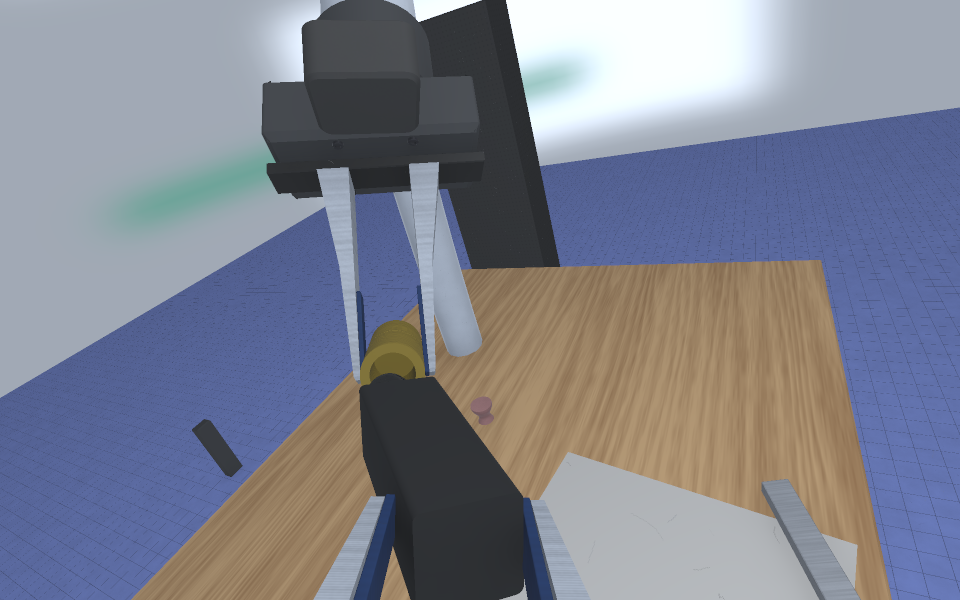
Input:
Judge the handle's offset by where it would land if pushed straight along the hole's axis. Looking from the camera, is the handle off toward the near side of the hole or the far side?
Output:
Far side
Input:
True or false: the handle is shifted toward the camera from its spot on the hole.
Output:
False
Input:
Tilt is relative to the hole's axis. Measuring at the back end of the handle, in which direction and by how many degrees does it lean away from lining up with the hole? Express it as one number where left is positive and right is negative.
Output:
-11°
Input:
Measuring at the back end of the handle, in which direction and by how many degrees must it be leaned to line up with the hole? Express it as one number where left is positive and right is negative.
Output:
+11°
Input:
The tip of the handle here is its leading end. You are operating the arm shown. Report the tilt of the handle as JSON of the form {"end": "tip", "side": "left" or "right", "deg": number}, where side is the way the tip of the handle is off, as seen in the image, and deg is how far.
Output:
{"end": "tip", "side": "left", "deg": 11}
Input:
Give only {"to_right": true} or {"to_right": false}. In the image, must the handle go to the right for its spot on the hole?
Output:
{"to_right": true}
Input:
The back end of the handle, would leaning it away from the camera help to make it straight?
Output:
Yes
